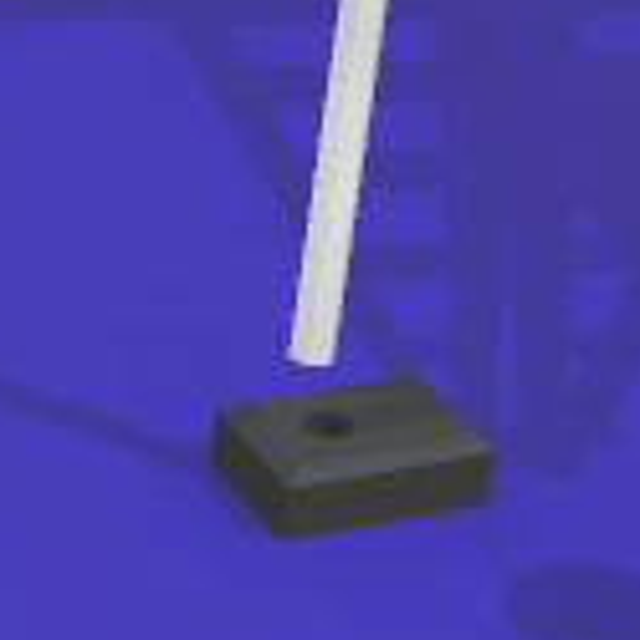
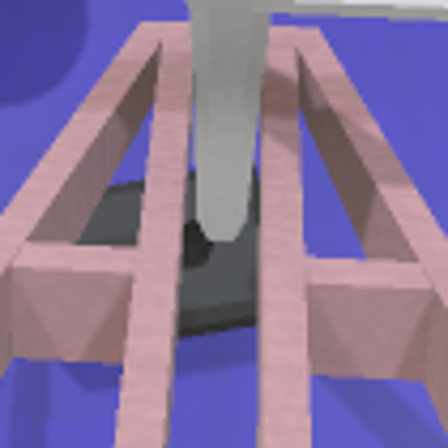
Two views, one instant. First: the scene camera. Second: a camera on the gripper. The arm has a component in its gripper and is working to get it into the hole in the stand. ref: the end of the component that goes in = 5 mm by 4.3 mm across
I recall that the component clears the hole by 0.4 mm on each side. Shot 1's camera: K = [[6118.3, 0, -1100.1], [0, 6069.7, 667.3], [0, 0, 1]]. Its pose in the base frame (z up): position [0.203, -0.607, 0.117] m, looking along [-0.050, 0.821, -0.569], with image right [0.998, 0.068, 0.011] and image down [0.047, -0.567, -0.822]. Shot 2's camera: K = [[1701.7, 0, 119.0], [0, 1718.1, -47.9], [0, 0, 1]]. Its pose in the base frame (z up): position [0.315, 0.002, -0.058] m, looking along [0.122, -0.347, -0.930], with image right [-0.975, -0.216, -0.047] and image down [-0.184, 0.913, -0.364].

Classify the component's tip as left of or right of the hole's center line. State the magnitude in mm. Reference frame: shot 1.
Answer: left, 3.0 mm
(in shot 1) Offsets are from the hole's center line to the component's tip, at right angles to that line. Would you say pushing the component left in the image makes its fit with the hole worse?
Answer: Yes
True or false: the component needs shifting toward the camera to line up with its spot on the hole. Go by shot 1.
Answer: False
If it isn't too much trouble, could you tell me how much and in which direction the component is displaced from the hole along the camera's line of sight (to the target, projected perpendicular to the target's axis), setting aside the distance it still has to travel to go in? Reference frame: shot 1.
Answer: 1.9 mm toward the camera
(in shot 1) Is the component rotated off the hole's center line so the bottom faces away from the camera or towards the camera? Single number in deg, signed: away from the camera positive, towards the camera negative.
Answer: -3
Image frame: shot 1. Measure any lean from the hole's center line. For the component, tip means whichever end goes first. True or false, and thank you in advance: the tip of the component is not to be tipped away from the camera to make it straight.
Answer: False
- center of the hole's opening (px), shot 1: (328, 425)
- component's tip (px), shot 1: (311, 358)
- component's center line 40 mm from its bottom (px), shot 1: (360, 25)
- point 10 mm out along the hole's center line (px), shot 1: (341, 347)
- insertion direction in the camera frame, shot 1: [-0.01, 0.82, 0.57]
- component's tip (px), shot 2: (221, 220)
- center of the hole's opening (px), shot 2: (187, 245)
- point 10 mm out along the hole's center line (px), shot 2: (187, 224)
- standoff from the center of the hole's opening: 9.3 mm
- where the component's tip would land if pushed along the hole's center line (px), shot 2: (220, 239)
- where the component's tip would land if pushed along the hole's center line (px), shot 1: (299, 430)
